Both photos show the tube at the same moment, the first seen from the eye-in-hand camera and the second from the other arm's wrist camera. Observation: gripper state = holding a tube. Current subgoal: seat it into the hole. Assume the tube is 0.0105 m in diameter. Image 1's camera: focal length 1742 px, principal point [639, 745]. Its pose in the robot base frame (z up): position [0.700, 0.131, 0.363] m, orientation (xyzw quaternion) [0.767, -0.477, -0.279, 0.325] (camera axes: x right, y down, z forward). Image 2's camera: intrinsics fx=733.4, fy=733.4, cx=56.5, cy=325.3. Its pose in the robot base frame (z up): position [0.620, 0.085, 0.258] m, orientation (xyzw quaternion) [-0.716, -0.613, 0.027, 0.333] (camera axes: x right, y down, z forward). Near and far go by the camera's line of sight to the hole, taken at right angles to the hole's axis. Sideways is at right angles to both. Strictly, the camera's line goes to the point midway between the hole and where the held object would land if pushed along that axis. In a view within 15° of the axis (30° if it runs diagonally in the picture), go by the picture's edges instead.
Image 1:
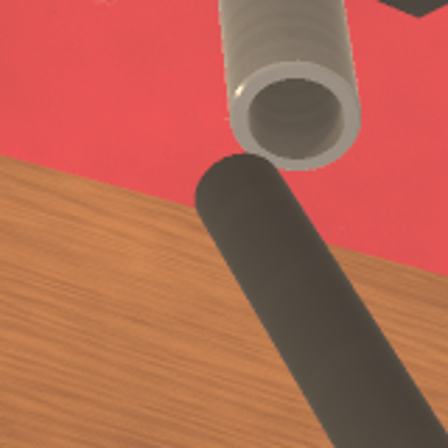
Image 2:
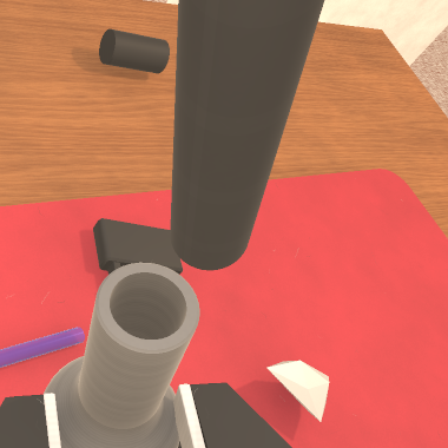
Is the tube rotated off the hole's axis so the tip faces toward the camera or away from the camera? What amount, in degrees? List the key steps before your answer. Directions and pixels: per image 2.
If it were straight, the tube would be seen about 38° from end-on
It's seen about 22° from end-on
Its back end leans 38 - 22 = 16° toward the camera, so its tip points away from the camera
Final answer: Away, 16°
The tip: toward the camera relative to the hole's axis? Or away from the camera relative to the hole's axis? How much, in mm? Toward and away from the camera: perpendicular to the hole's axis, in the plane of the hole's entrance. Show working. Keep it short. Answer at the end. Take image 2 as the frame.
Image 2: tip at [209, 233], hole at [148, 305]
Image 1: tip at [239, 194], hole at [296, 119]
Let g be the gap along the axis, d the offset away from image 2's camera, and s the offset to the right in image 2
s ≈ 4.5 mm
In image 2 it looks 11.6 mm out along the axis: 0.52 g + 0.85 d - 0.03 s = 11.6
In image 1 it looks -7.4 mm across the axis (right is positive): -0.83 d - 0.56 s = -7.4
Solving: g = 13.0 mm, d = 5.9 mm
Final answer: Away, 5.9 mm
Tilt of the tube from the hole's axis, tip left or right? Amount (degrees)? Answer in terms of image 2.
Right, 5°
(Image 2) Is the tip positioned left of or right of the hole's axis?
Right
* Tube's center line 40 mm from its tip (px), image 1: [373, 412]
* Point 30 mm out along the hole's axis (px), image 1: [319, 296]
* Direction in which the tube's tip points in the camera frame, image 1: [-0.46, -0.72, 0.52]
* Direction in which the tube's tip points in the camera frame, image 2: [0.13, 0.26, 0.96]
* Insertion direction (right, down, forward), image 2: [-0.06, 0.47, 0.88]
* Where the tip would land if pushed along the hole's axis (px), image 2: [188, 284]
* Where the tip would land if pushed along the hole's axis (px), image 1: [232, 121]
